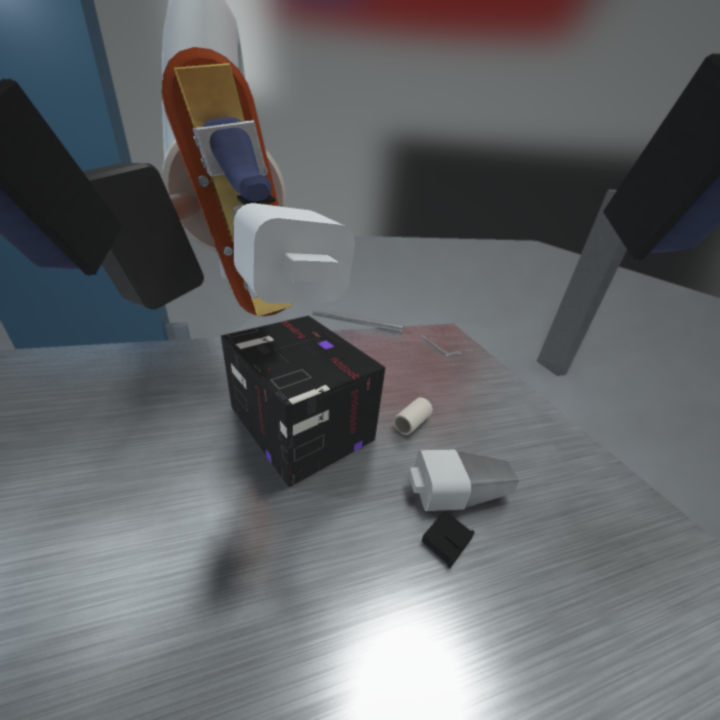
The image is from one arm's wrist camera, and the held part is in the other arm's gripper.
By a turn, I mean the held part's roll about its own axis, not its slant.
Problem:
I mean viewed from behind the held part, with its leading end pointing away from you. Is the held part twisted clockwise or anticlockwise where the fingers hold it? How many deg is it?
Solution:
anticlockwise, 18°

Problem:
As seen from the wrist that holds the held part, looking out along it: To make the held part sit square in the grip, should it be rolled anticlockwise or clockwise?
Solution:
clockwise

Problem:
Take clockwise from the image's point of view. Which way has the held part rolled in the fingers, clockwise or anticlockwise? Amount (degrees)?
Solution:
clockwise, 18°

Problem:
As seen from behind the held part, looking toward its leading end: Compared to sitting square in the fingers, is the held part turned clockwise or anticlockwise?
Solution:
anticlockwise
